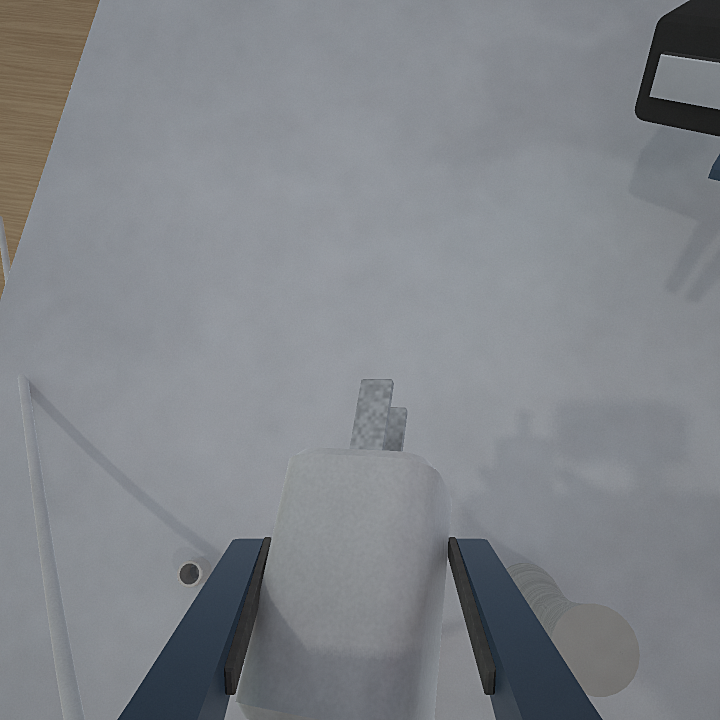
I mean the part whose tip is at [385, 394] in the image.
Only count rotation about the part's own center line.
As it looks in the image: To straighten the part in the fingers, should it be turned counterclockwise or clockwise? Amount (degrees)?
16° clockwise
